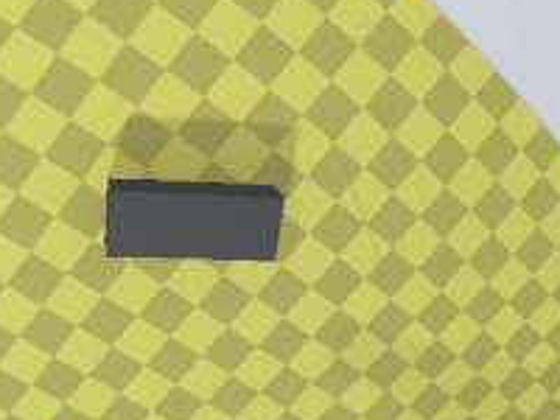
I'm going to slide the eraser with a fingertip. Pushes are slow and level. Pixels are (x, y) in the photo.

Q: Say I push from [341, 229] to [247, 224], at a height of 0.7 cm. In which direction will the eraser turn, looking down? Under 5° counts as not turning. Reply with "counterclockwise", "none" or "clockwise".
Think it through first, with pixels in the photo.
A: In the photo, it goes mostly left.
The center of mass is at [193, 220].
The push's line passes through the center of mass.
Pushing left, through the center of mass, slides it with almost no turn.
Answer: none
